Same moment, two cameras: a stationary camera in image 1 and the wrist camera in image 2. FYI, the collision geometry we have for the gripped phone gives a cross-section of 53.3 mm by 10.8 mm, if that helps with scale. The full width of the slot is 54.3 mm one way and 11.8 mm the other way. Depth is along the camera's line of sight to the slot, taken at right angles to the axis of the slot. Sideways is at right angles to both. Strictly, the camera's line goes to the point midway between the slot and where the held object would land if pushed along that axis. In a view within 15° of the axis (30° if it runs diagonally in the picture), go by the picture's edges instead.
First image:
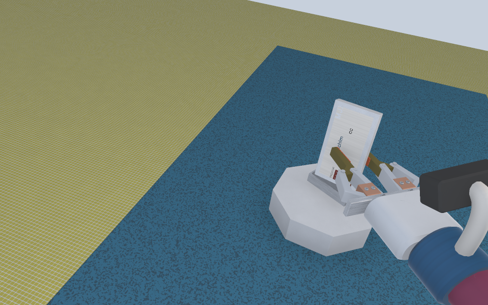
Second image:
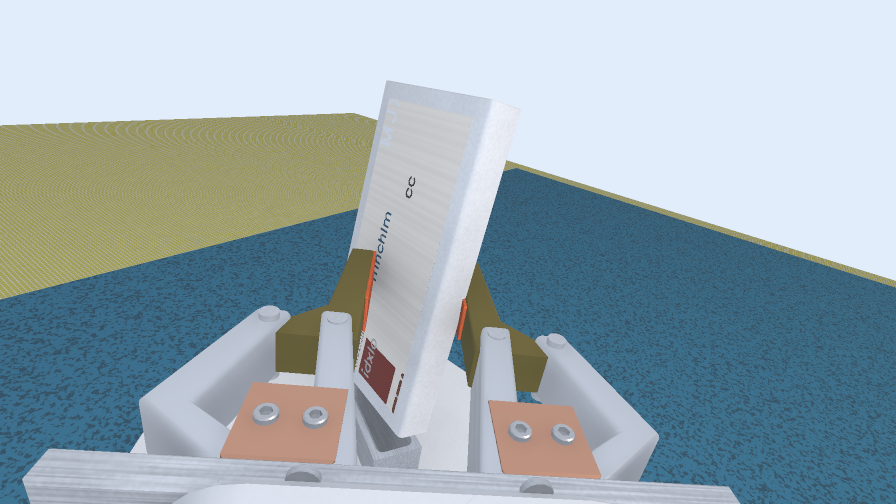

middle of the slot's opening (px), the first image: x=331, y=183

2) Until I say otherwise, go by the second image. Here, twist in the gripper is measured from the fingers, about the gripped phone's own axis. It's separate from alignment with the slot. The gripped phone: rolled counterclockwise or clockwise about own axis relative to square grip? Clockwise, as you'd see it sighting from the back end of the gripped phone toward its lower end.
counterclockwise
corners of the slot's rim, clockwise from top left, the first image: x=311, y=173, x=317, y=170, x=351, y=193, x=346, y=197

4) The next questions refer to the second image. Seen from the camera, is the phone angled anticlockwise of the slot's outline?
Yes

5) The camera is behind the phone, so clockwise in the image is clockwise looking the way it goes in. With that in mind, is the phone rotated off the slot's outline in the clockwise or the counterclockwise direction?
It's rotated off in the counterclockwise direction.
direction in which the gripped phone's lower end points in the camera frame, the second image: [-0.26, 0.93, 0.26]

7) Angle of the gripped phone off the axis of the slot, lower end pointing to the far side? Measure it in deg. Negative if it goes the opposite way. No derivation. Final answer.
-9.2

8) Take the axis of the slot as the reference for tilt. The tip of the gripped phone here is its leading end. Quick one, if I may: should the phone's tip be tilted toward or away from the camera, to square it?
Away
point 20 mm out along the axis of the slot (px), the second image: x=373, y=344
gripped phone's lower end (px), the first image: x=335, y=181

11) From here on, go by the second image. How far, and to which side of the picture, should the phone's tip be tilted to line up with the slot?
6.7° to the right

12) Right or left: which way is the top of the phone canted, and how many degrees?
Right, 6.7 degrees
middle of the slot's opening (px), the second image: x=368, y=390
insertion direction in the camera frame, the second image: [-0.16, 0.89, 0.43]
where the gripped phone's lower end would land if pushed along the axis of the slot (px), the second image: x=370, y=400
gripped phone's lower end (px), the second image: x=372, y=386
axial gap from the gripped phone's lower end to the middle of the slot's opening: 6.4 mm
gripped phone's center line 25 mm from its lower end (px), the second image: x=389, y=320

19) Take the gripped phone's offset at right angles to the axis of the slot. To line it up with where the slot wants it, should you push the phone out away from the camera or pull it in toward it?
Push out

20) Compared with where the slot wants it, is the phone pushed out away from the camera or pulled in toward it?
Pulled in
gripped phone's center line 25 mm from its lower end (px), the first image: x=340, y=163
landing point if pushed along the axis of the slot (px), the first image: x=333, y=185
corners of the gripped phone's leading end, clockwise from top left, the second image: x=326, y=348, x=352, y=345, x=428, y=432, x=398, y=439
